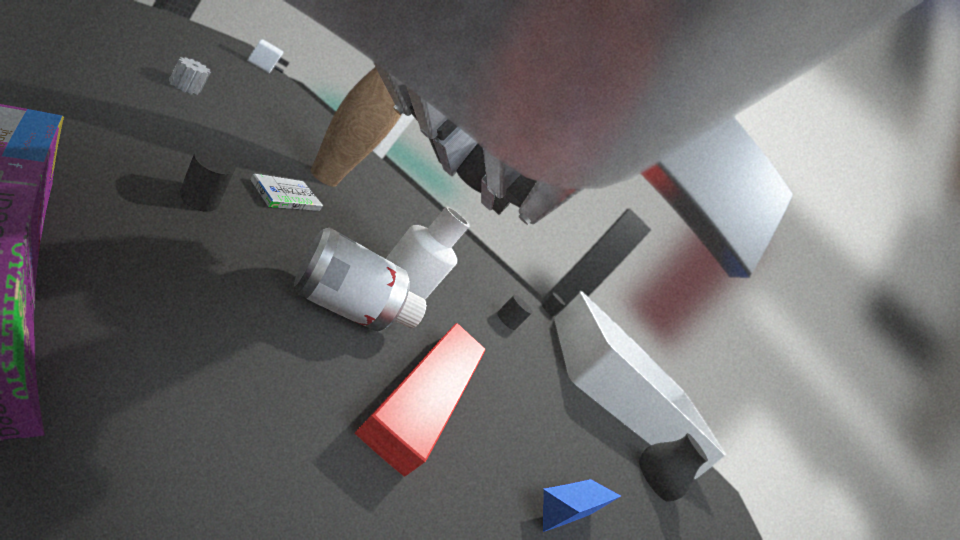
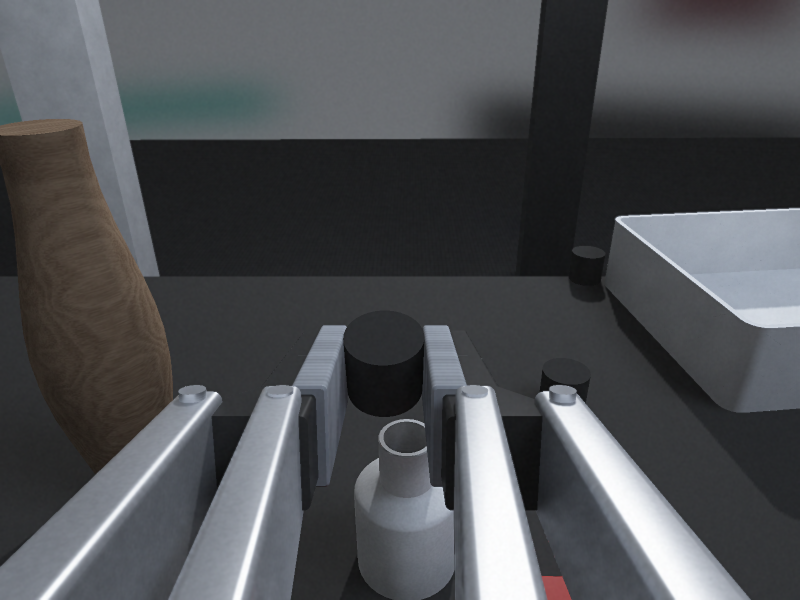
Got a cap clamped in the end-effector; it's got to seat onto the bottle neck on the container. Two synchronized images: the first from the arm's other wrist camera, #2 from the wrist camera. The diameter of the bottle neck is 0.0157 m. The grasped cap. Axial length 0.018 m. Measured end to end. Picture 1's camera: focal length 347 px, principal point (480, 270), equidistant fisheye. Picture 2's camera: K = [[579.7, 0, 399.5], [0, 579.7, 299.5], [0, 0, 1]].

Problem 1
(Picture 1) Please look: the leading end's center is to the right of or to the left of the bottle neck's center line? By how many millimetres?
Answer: Left, 5.9 mm
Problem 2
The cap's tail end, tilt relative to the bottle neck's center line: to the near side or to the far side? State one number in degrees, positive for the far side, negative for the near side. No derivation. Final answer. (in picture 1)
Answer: -11
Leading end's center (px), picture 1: (472, 181)
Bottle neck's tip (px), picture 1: (458, 216)
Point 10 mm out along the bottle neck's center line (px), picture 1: (470, 201)
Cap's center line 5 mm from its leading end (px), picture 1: (478, 174)
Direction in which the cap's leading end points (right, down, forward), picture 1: [-0.61, 0.66, 0.44]
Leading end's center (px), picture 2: (385, 388)
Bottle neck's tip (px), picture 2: (406, 436)
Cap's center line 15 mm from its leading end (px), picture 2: (384, 345)
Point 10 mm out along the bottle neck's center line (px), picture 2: (406, 407)
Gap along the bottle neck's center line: 18.0 mm
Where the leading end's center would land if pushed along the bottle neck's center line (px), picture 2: (386, 442)
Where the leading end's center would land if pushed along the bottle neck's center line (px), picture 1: (448, 209)
